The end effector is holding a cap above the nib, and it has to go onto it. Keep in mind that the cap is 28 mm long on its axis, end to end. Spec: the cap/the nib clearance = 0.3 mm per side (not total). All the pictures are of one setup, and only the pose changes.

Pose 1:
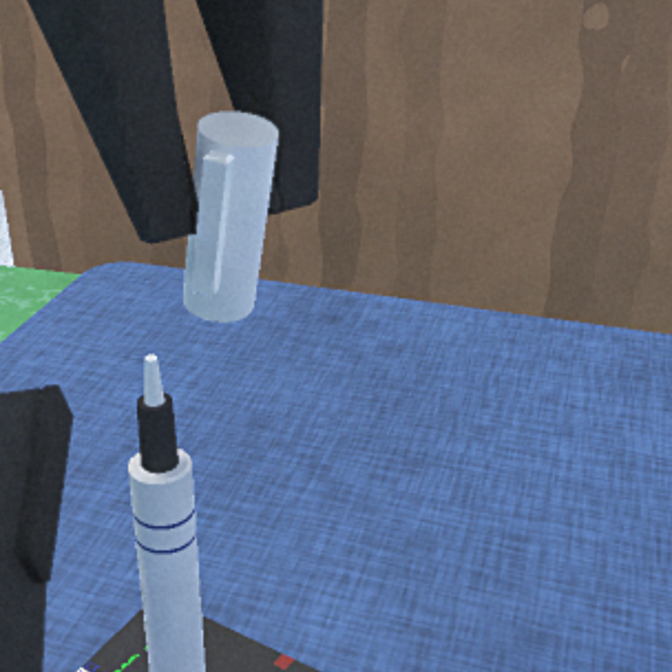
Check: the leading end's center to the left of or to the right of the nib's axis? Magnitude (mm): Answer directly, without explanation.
11 mm right
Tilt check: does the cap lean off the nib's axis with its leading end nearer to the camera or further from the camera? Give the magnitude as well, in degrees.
9° further
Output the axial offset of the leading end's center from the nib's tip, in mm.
12

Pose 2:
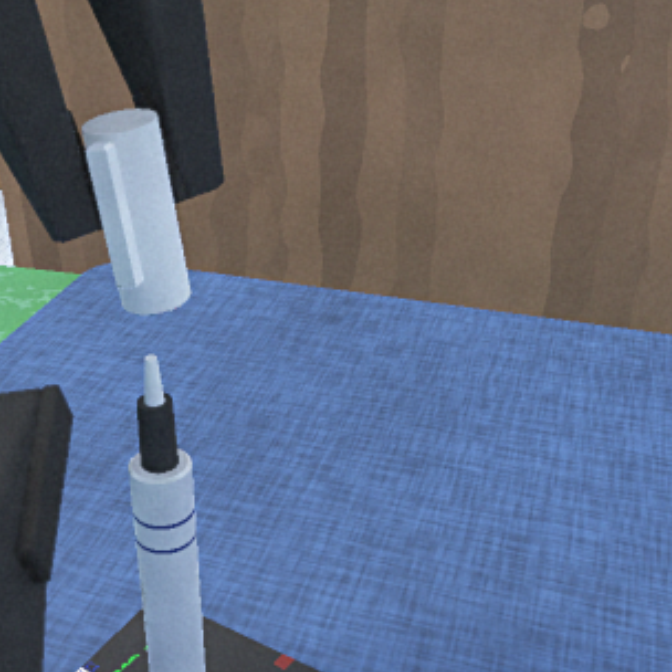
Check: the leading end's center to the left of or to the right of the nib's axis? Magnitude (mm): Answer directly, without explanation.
2 mm right
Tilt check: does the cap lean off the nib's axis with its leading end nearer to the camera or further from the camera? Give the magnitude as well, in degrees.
0°
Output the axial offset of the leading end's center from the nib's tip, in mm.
11

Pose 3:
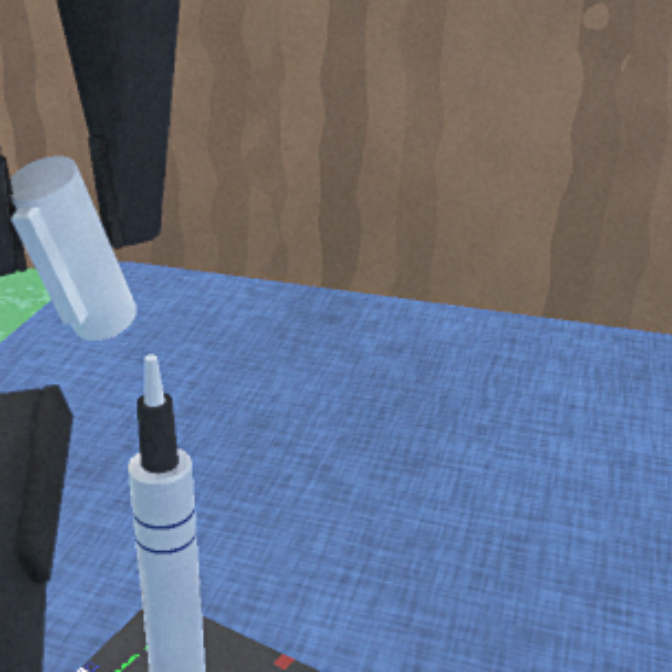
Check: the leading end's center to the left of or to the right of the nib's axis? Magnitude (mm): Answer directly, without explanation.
7 mm left
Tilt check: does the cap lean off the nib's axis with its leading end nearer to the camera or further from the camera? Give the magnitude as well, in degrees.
12° further
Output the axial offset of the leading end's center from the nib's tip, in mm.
4

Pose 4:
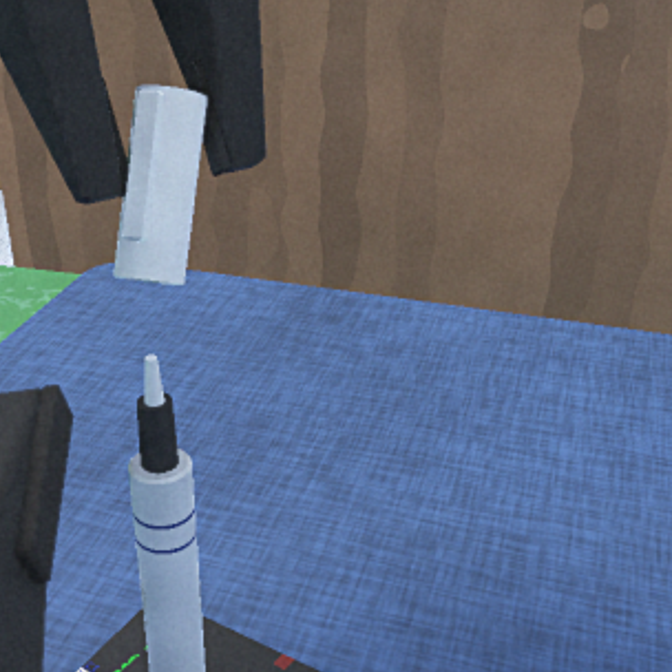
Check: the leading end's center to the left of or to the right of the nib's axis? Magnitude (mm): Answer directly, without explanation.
1 mm right
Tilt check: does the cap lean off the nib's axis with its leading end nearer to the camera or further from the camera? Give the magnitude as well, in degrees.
24° nearer
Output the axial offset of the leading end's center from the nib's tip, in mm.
14

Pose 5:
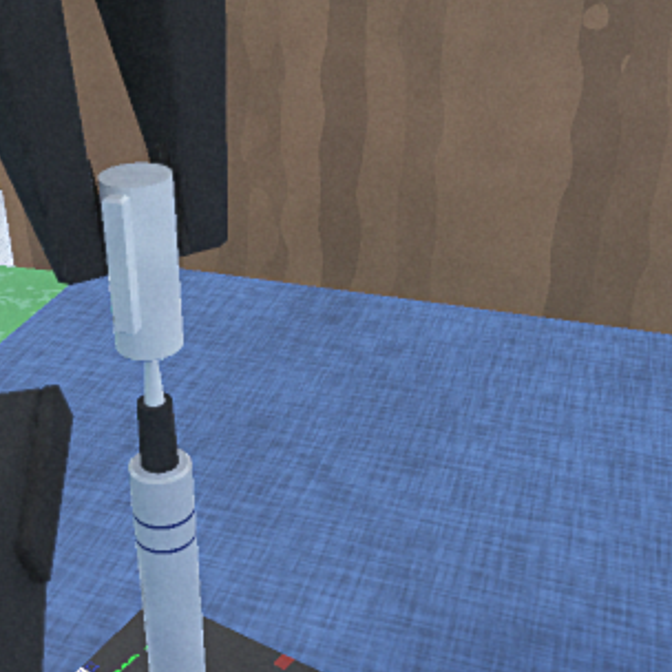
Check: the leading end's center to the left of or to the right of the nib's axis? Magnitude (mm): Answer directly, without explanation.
0 mm
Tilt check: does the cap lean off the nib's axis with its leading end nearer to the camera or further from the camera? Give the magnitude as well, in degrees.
0°
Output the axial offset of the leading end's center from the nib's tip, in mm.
2
